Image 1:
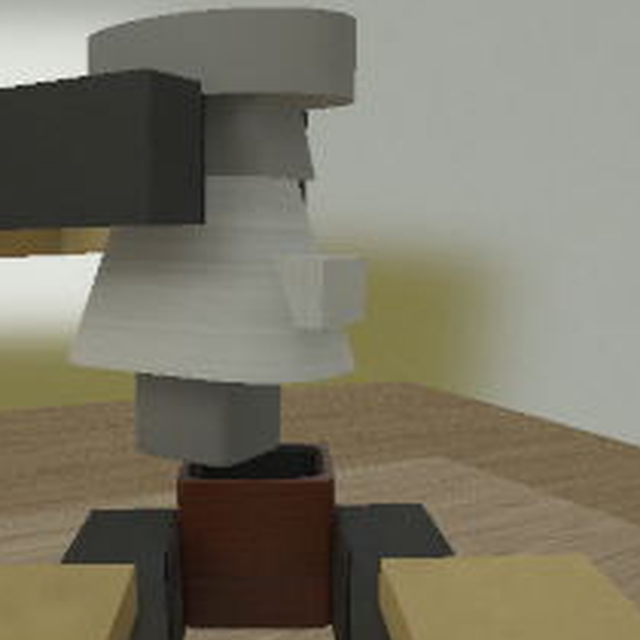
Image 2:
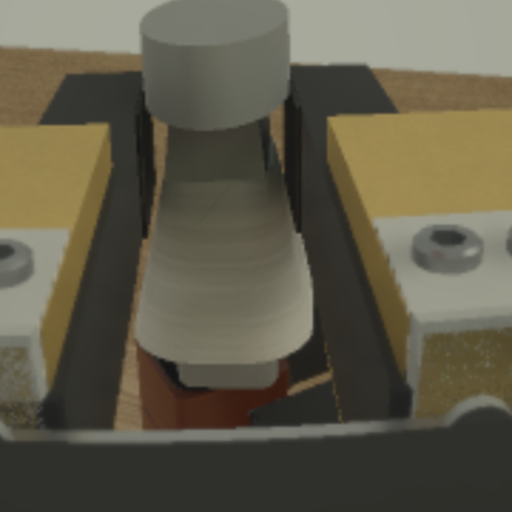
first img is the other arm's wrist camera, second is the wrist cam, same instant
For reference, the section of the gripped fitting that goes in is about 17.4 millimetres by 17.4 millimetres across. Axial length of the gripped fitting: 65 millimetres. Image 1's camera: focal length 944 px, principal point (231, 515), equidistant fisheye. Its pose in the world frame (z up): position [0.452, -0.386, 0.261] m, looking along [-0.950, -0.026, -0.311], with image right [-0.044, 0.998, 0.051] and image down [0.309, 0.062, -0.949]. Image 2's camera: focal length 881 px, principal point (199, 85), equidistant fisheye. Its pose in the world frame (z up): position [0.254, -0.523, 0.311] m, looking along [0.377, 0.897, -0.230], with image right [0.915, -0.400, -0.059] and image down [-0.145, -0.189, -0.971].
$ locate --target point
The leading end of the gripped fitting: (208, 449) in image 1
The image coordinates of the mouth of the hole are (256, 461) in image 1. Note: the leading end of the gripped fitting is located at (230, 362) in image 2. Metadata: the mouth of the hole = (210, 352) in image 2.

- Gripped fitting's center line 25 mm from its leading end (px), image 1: (210, 288)
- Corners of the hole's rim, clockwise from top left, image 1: (200, 447), (314, 445), (319, 476), (191, 478)
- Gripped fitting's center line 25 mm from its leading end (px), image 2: (225, 241)
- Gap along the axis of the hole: 2 mm
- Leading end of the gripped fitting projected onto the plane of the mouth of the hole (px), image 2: (230, 371)
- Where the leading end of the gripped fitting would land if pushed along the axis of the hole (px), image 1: (209, 462)

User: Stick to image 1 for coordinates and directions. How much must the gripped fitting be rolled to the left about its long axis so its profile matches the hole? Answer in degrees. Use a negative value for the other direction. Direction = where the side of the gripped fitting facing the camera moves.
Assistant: -30

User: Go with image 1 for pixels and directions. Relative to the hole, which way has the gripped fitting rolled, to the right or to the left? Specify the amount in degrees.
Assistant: 30 degrees left

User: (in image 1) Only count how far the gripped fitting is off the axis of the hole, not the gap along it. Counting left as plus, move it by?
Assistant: -7 mm

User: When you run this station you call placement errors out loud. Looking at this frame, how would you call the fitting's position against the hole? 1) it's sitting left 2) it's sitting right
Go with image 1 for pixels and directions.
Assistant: 1

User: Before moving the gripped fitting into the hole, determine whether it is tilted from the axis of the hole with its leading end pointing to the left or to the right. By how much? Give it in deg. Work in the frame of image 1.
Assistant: 2 degrees left

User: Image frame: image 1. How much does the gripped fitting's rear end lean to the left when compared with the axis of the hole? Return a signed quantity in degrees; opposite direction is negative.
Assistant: -2
